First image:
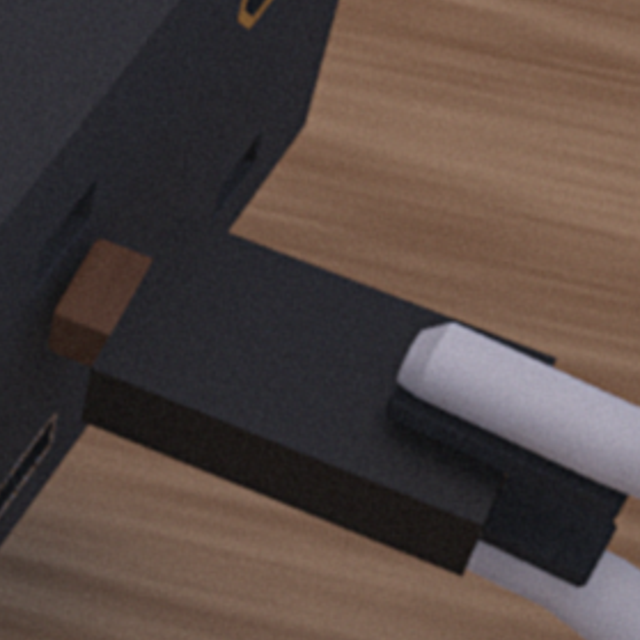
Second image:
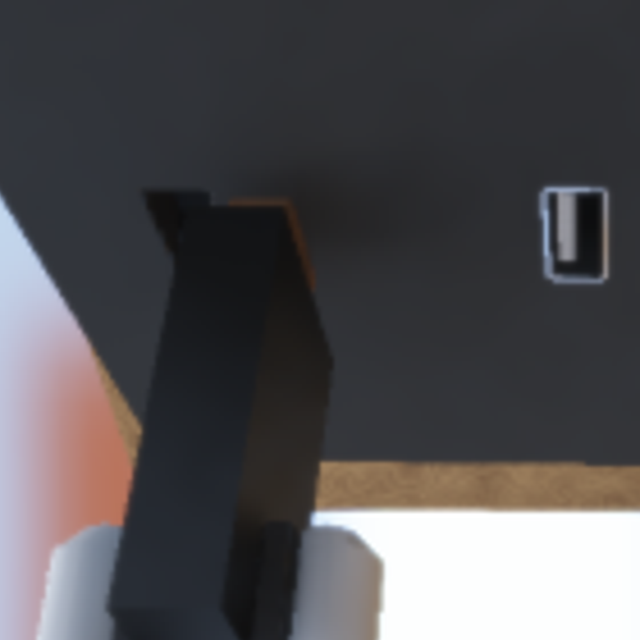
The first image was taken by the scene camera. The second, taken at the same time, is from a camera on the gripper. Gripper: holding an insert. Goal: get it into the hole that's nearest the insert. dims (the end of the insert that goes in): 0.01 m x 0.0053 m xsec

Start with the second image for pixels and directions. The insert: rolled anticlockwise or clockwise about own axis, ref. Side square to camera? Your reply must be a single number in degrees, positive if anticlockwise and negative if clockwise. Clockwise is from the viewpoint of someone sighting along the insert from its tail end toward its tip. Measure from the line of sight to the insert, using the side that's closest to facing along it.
19
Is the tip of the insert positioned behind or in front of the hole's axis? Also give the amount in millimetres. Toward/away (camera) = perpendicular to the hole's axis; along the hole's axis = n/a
In front, 3.1 mm
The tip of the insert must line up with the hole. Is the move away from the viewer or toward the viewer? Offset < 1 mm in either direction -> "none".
Away
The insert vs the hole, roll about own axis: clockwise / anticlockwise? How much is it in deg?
Anticlockwise, 2°
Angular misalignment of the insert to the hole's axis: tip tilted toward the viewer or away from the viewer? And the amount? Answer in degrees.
Away, 5°
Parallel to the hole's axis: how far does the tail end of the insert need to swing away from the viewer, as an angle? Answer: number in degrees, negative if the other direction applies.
5
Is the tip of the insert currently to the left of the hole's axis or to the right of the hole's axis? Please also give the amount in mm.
Right, 6.8 mm
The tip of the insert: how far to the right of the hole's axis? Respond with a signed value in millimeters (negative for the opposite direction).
6.8
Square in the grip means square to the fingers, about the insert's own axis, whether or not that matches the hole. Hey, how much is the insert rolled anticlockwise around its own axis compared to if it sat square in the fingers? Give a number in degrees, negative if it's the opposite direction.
0
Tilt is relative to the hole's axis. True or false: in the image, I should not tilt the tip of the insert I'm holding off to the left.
False
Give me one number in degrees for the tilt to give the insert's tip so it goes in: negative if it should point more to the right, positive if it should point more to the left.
+2°
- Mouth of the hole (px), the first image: [65, 236]
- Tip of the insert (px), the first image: [72, 293]
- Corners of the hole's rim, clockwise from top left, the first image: [97, 178], [88, 221], [32, 294], [40, 251]
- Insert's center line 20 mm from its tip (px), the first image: [285, 377]
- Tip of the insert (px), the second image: [274, 237]
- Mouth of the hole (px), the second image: [190, 229]
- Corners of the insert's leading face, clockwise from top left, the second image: [230, 198], [291, 198], [314, 274], [258, 274]
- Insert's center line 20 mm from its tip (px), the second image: [242, 434]
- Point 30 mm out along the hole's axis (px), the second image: [141, 549]
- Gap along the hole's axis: 1.3 mm
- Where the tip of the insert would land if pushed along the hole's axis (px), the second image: [275, 224]
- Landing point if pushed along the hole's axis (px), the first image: [59, 287]
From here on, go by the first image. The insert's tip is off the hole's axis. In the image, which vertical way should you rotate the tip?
Up
